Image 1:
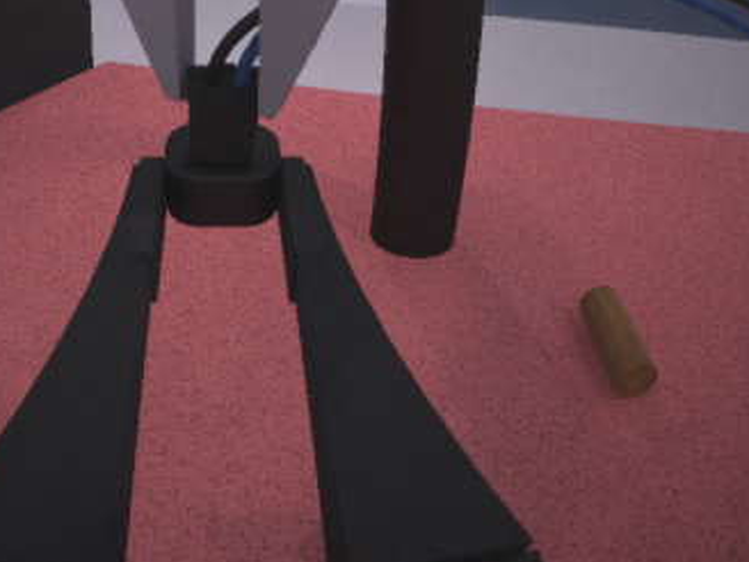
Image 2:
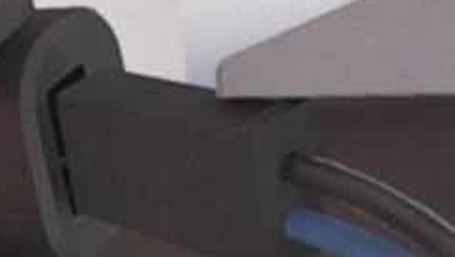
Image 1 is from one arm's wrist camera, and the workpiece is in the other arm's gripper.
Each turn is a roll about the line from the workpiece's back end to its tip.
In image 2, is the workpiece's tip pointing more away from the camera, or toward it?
away

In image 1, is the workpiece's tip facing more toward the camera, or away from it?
away

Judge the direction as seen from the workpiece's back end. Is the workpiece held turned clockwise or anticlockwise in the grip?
anticlockwise
